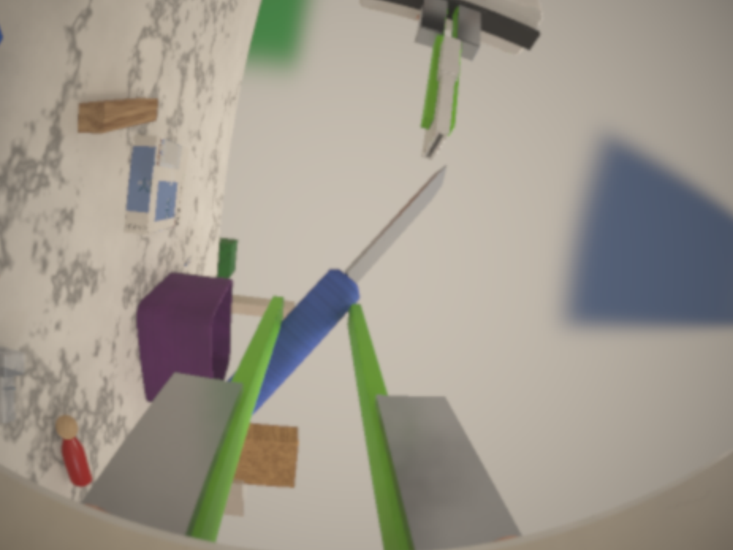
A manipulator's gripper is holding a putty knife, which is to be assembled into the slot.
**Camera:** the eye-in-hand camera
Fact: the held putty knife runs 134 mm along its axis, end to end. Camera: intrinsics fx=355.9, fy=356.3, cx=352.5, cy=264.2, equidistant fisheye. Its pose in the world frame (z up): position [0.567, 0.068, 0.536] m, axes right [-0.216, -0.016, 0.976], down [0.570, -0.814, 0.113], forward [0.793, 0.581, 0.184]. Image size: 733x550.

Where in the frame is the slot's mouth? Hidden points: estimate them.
(434, 146)
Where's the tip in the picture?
(443, 175)
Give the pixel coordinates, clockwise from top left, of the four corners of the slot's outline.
(438, 133), (443, 134), (430, 158), (425, 156)
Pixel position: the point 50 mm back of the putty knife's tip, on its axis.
(369, 257)
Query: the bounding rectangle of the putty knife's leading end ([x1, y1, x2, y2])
[440, 165, 447, 185]
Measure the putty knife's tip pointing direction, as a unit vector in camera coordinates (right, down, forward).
[0.66, -0.72, 0.19]
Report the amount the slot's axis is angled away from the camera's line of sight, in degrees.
54°
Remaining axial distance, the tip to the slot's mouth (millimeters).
17.4 mm
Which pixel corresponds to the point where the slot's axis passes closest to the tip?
(429, 177)
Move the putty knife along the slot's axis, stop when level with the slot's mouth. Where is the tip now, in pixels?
(447, 144)
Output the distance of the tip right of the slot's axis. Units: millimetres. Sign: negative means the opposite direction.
6.1
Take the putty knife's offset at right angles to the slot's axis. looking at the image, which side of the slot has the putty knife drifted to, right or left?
right
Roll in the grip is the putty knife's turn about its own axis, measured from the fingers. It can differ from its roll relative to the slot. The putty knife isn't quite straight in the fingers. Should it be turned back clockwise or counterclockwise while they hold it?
It should be turned back clockwise, 15 degrees.
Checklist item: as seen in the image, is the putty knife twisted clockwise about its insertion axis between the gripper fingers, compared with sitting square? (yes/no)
No
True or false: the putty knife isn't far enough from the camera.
True
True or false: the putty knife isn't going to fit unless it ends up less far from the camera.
False
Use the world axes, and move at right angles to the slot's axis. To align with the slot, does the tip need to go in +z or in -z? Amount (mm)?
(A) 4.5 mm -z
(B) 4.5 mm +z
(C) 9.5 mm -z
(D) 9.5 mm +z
A
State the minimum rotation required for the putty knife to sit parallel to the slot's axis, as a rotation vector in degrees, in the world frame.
[-27, -10, -6]
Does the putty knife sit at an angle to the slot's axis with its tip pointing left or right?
right
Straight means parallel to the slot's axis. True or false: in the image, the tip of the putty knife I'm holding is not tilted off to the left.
True
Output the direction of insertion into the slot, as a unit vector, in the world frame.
[-0.38, 0.91, 0.16]
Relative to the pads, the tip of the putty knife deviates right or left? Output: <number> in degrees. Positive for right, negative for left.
37
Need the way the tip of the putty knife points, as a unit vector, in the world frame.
[-0.40, 0.69, 0.60]
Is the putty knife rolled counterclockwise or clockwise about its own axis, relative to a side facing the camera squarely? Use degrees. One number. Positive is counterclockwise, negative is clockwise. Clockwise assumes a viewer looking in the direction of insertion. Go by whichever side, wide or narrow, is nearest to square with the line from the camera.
16
